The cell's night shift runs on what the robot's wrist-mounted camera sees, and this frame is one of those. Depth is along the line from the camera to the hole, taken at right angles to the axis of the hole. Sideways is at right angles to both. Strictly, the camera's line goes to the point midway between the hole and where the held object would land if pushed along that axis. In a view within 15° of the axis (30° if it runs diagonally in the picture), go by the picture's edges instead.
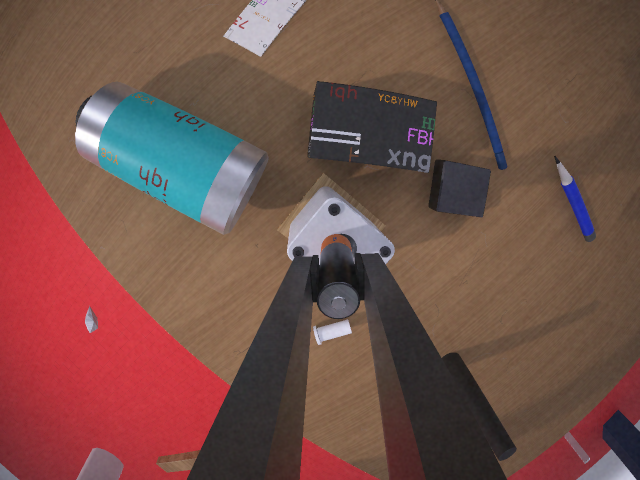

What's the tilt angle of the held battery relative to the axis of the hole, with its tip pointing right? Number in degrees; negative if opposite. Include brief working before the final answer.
Tip at (336, 248)
50 mm back along its center line: (338, 301)
If it were straight, that would be at (353, 295)
The difference has a component of 16.3 px left
At about 3.08 px/mm, that's 16.3 / 3.08 = 5.3 mm
Its rear end leans asin(5.3 / 50) = 6° that way, so its tip points right
So: 6
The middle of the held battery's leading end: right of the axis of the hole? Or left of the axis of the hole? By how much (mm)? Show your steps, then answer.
Tip at (336, 248), hole at (340, 249)
Gap along the axis ≈ 0.8 mm
Pushed straight in, it lands at (335, 247)
Its miss has a component of 3.9 px left
Scale that way ≈ 2.09 px/mm
Offset = 3.9 / 2.09 = 1.9 mm
So: left, 1.9 mm
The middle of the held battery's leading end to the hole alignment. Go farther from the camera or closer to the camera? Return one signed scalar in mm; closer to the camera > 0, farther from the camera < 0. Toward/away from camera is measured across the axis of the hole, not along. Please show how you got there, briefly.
Tip at (336, 248), hole at (340, 249)
Gap along the axis ≈ 0.8 mm
Pushed straight in, it lands at (335, 247)
Its miss has a component of 3.6 px closer to the camera
Scale that way ≈ 1.97 px/mm
Offset = 3.6 / 1.97 = 1.8 mm
So: -1.8
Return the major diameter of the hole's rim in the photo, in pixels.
33 px
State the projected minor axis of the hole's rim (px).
31 px
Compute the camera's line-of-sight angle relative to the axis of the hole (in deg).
20°
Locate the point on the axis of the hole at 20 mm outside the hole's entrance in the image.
(347, 264)
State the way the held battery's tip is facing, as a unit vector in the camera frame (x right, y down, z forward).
[0.03, -0.33, 0.94]
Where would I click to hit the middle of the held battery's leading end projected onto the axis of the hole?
(341, 250)
